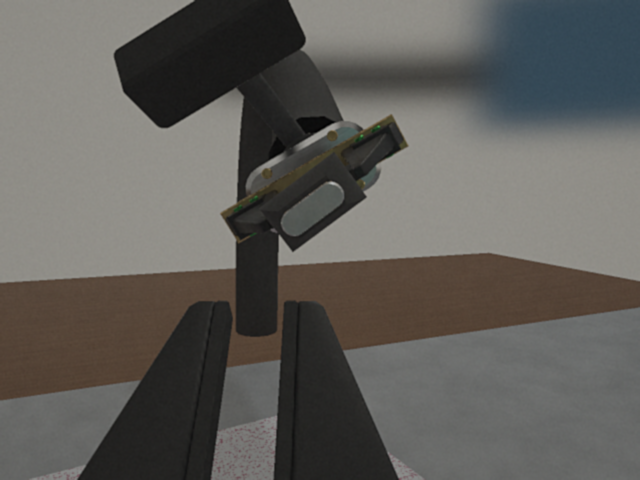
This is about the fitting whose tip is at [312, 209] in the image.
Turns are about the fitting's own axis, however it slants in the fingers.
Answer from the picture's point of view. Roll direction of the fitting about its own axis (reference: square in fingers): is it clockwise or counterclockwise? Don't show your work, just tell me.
Counterclockwise
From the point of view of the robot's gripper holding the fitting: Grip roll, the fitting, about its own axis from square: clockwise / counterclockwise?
Clockwise
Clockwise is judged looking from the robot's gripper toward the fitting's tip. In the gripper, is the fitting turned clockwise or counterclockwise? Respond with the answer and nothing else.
Clockwise
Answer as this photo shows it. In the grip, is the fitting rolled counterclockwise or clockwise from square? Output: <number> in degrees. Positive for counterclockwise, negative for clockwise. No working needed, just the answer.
7
